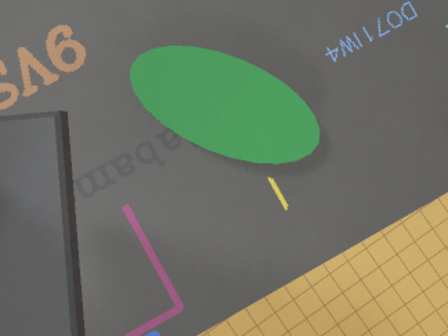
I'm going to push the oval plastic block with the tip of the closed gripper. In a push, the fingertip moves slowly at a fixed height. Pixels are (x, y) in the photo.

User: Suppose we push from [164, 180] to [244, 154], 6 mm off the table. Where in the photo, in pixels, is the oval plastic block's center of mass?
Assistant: [221, 104]

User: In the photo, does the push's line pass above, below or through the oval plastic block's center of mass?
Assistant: Below it

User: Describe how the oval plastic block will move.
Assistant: It slides, and turns counterclockwise by about 15° (seen from above).
